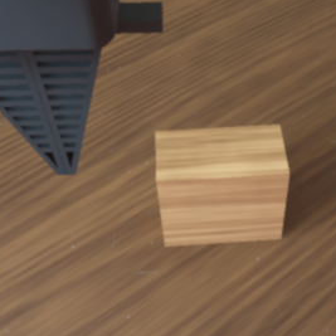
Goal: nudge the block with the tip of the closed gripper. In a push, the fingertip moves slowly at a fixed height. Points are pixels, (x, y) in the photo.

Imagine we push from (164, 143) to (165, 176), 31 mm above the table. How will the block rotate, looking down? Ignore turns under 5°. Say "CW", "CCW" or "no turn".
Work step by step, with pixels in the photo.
In the photo, it goes mostly down.
The center of mass is at (220, 187).
The push's line passes left of the center of mass.
Pushing down, left of the center of mass, turns it counterclockwise.
Answer: CCW
